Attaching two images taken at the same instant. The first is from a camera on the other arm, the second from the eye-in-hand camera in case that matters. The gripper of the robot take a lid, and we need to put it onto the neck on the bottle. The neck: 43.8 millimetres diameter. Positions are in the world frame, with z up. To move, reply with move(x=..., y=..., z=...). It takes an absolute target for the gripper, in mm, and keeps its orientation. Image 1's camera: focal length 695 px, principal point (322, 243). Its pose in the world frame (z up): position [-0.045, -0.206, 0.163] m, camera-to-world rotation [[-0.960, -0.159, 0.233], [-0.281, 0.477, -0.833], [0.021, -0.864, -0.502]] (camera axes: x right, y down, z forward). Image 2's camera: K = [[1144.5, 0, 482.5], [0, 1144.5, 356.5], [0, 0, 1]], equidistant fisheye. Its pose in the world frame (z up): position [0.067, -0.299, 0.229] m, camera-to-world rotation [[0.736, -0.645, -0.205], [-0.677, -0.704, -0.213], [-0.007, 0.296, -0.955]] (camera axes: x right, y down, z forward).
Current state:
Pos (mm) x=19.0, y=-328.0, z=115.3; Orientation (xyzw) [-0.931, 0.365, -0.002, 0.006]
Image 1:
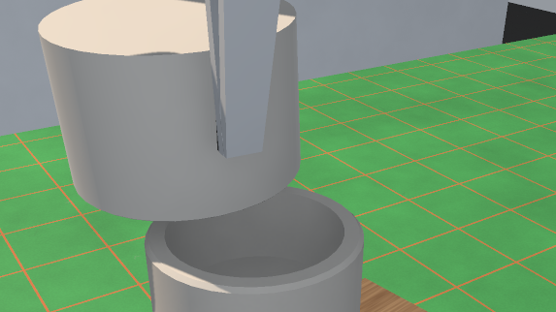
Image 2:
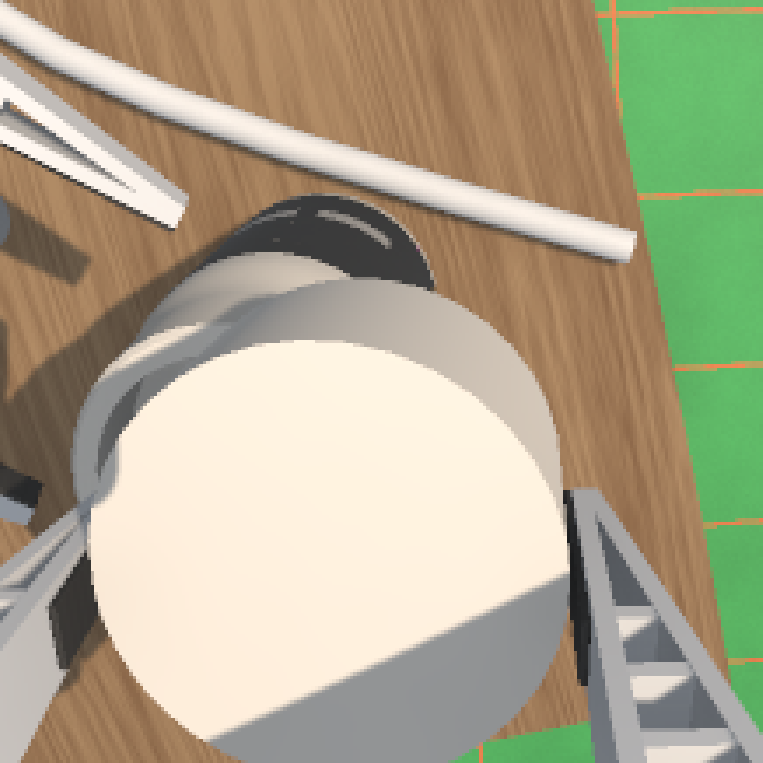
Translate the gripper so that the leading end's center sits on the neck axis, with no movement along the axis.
move(x=0.9, y=-319.2, z=115.3)

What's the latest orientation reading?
[-0.931, 0.365, -0.002, 0.006]
